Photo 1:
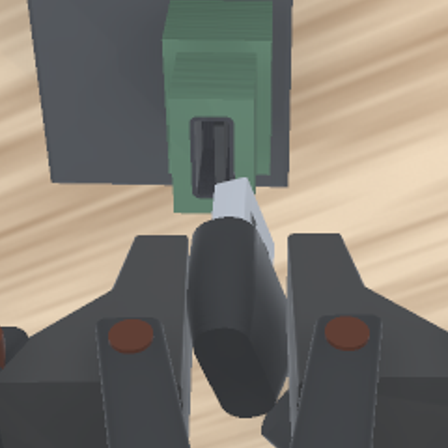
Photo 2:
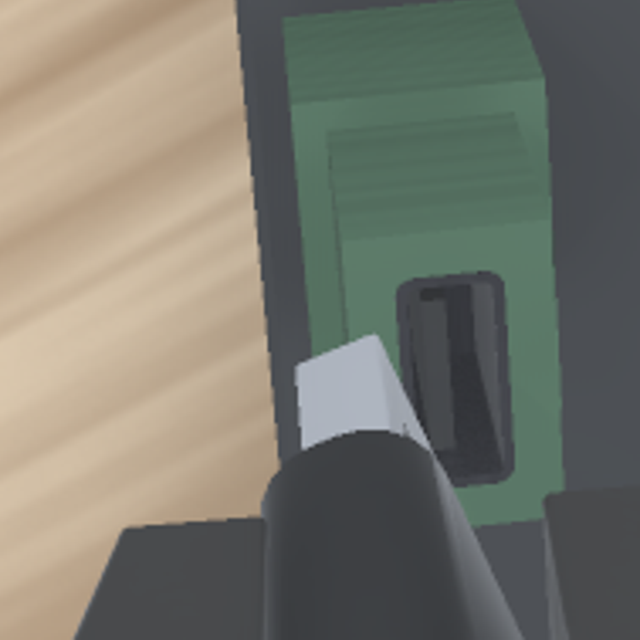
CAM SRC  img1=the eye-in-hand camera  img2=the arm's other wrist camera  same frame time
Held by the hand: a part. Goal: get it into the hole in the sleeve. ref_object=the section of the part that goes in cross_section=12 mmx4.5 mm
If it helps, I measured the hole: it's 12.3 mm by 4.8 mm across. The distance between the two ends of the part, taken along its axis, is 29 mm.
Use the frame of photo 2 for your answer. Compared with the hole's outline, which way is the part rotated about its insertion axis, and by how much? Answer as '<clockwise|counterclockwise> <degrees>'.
counterclockwise 18

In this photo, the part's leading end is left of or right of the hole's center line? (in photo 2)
left

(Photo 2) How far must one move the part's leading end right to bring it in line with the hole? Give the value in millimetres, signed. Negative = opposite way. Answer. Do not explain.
+5

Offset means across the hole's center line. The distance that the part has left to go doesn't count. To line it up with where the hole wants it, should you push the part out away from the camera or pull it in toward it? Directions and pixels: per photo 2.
Push out

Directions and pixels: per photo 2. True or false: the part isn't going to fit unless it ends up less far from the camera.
False

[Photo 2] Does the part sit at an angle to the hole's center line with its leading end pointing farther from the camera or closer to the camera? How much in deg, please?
1° farther

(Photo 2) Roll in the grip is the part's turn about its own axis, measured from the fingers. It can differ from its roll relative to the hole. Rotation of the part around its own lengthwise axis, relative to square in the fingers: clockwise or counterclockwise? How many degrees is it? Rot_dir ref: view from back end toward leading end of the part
18° counterclockwise
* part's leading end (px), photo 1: [245, 214]
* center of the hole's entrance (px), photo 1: [212, 158]
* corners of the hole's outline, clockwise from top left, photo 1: [194, 120], [229, 121], [230, 195], [196, 194]
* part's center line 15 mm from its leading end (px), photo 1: [240, 288]
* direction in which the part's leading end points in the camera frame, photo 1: [0.03, -0.60, 0.80]
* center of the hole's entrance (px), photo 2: [456, 382]
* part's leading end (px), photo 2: [379, 441]
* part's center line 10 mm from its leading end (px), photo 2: [398, 570]
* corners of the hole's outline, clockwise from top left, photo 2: [406, 289], [492, 280], [503, 472], [420, 481]
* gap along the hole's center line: 9 mm
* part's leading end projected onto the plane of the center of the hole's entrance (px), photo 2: [366, 344]
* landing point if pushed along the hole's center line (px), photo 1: [247, 177]
